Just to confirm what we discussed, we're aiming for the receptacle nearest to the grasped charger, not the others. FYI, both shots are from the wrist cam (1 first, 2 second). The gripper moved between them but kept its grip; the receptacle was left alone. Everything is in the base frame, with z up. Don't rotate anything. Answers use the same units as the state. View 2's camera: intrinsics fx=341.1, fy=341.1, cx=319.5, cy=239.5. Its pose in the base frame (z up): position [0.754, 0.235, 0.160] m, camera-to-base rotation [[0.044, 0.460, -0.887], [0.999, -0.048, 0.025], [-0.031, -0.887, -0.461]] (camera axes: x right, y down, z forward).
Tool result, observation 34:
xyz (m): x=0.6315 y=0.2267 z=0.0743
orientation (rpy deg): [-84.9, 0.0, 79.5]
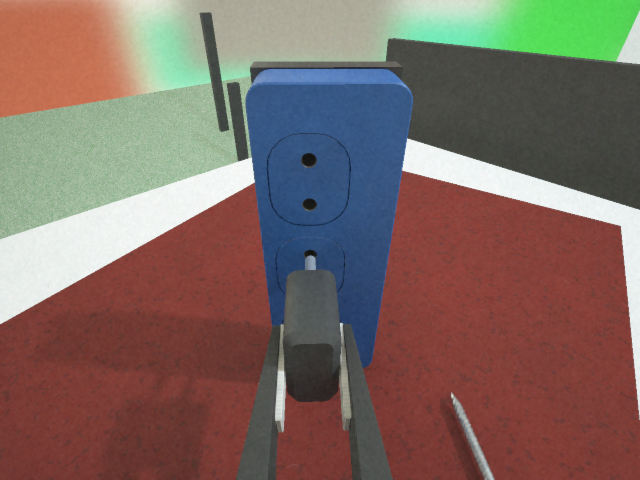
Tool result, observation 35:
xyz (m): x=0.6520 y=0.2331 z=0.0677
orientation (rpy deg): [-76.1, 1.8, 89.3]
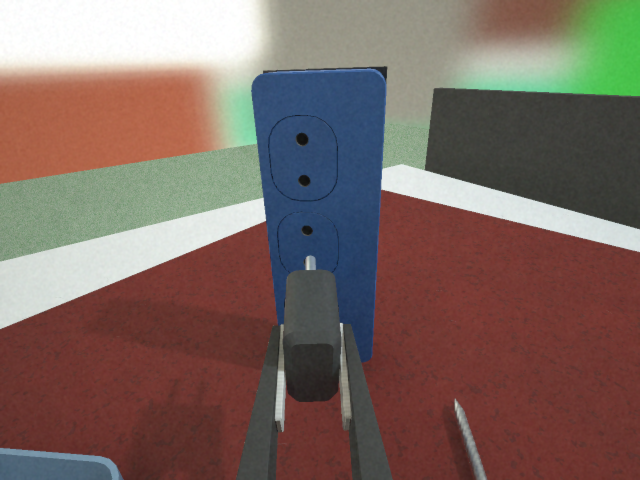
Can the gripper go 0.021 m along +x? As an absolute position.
x=0.6730 y=0.2331 z=0.0677
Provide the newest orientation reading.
[-76.1, 1.8, 89.3]
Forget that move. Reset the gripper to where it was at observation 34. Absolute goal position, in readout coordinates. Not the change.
x=0.6315 y=0.2267 z=0.0743
